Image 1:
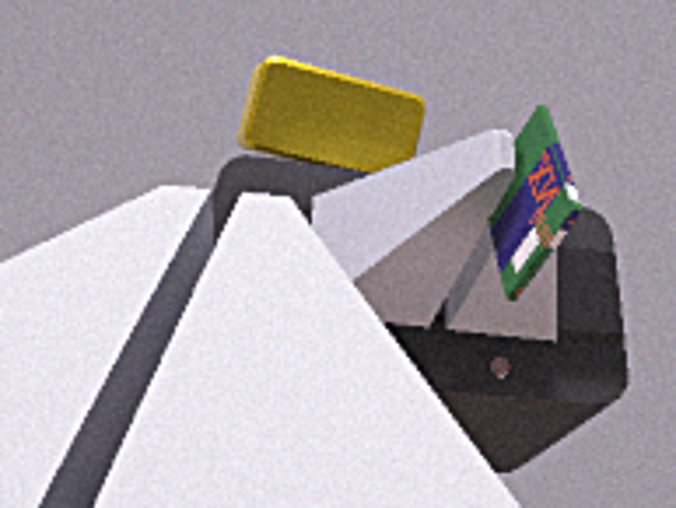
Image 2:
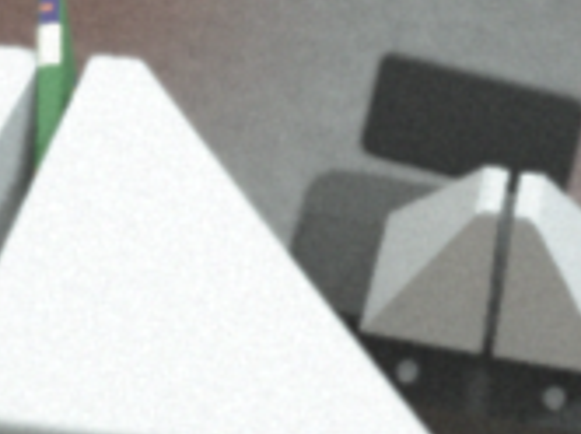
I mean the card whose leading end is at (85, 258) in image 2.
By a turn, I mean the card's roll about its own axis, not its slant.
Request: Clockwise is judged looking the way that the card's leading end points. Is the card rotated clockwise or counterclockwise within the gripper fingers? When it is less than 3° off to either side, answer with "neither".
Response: counterclockwise
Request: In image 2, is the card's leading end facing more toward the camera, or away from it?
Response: away
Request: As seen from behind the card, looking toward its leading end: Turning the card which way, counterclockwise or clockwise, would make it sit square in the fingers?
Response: clockwise
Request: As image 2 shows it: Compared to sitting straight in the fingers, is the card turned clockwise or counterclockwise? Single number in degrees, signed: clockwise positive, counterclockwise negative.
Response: -10
